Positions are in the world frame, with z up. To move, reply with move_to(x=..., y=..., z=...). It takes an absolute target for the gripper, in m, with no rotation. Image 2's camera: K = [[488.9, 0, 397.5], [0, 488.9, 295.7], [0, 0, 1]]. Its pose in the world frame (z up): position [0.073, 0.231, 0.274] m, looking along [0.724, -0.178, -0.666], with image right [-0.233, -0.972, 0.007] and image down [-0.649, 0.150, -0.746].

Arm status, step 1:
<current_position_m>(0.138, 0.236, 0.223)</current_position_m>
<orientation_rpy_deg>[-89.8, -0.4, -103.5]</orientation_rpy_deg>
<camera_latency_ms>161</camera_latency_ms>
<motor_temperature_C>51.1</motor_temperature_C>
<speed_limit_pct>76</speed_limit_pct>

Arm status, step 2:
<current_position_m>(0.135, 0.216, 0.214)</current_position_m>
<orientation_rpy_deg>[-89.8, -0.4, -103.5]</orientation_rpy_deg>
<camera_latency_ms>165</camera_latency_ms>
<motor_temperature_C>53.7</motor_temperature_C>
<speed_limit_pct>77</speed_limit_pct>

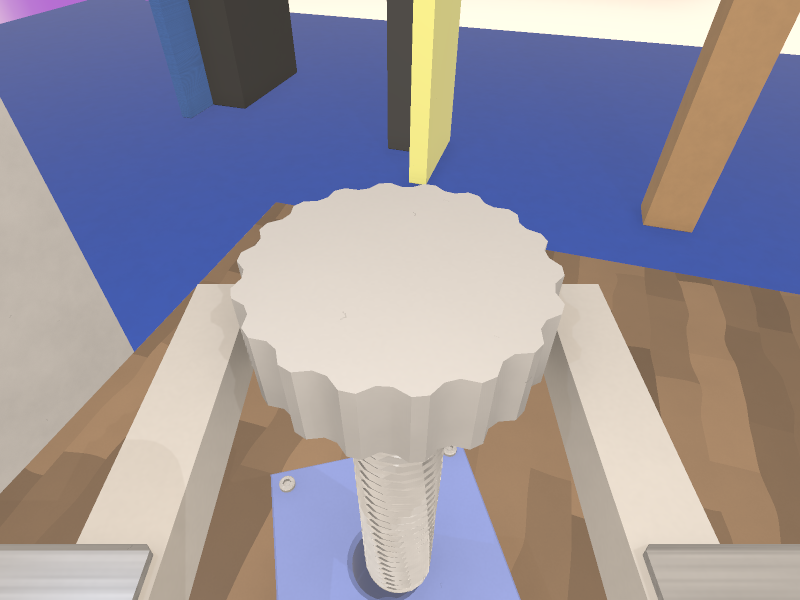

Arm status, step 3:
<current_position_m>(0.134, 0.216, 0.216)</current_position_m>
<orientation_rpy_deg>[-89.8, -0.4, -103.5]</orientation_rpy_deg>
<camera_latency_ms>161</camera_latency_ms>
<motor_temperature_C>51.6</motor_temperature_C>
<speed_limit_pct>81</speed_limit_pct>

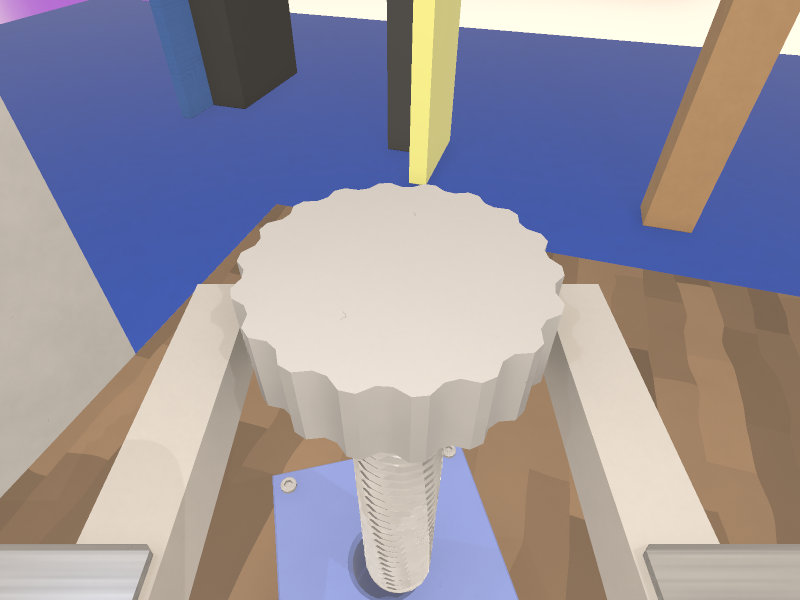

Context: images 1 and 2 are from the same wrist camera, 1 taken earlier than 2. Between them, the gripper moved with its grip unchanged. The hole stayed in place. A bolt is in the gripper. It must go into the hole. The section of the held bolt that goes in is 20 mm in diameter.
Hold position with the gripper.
move_to(x=0.134, y=0.216, z=0.216)
